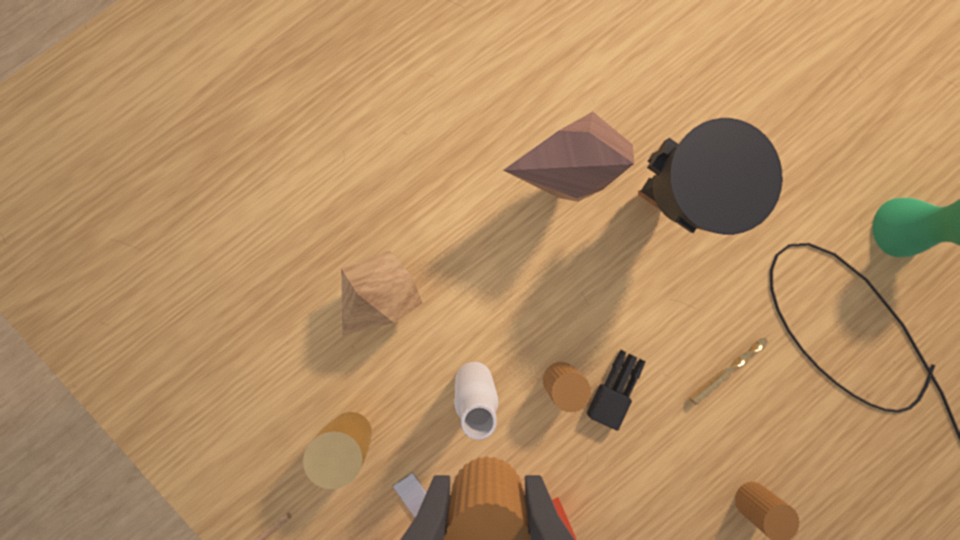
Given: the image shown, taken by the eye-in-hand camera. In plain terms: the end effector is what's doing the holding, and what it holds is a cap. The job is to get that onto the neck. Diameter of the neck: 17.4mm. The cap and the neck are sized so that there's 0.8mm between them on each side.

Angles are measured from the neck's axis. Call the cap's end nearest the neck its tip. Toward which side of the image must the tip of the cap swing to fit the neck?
Left

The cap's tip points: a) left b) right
b
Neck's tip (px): [479, 422]
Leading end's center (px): [487, 492]
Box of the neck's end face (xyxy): [461, 404, 496, 440]
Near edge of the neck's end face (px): [476, 404]
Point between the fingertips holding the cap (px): [487, 509]
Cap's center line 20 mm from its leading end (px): [487, 534]
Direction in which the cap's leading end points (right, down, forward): [0.00, 0.00, 1.00]
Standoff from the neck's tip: 0.0555 m
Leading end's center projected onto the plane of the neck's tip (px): [479, 423]
